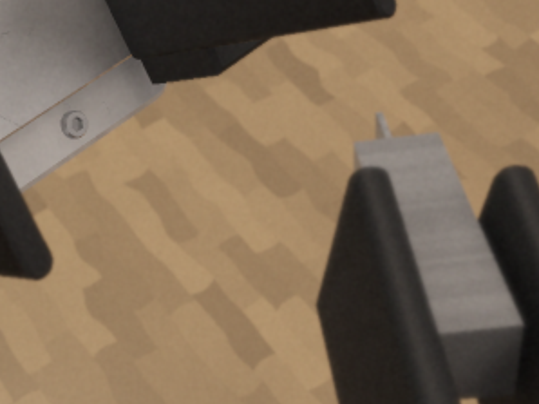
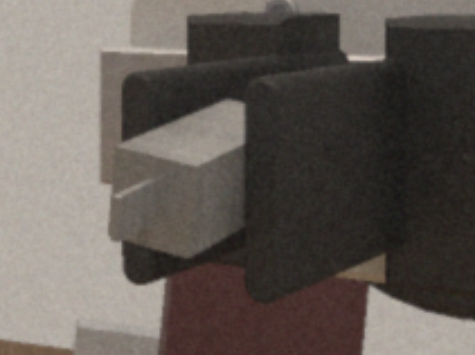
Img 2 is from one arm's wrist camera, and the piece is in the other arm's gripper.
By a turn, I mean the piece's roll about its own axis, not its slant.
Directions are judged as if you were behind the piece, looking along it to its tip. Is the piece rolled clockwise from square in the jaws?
No

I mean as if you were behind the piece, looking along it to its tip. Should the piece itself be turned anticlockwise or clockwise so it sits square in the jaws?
Clockwise
